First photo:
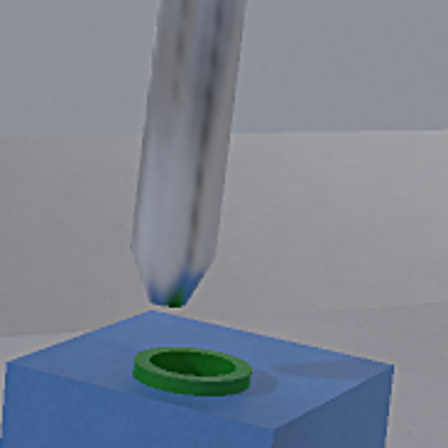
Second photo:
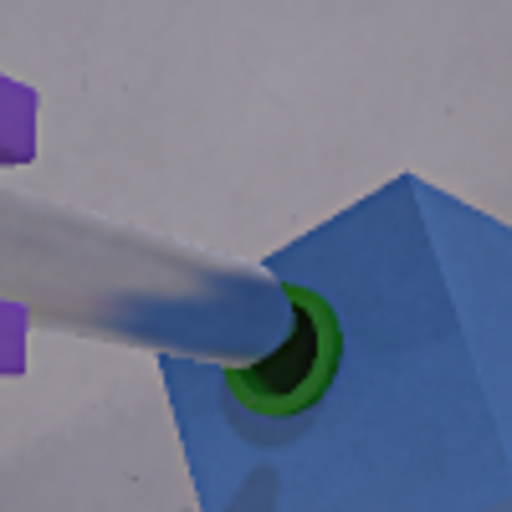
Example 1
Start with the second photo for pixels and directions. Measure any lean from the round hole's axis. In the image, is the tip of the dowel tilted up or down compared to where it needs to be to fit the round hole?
up

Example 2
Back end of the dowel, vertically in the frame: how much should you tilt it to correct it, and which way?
2°, up

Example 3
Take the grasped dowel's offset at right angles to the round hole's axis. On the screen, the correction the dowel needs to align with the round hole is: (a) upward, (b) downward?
(b) downward

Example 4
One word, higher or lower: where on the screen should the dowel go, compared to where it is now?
lower

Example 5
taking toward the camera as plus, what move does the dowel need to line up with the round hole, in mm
-5.0 mm
